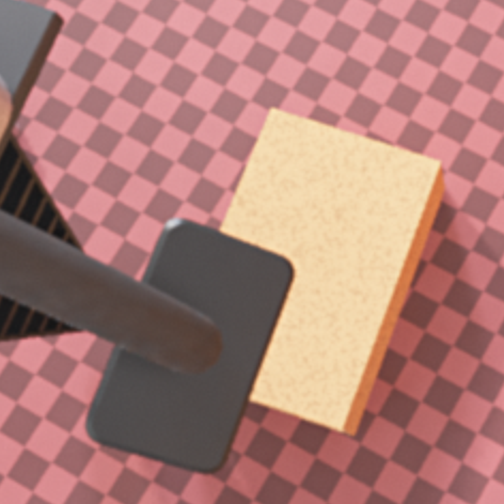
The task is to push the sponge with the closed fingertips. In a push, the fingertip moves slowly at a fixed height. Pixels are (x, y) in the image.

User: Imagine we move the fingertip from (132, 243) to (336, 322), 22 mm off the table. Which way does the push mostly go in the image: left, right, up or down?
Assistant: right

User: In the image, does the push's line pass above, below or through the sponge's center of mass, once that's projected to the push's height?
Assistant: Below it

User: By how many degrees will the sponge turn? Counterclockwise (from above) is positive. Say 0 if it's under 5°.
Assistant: 35
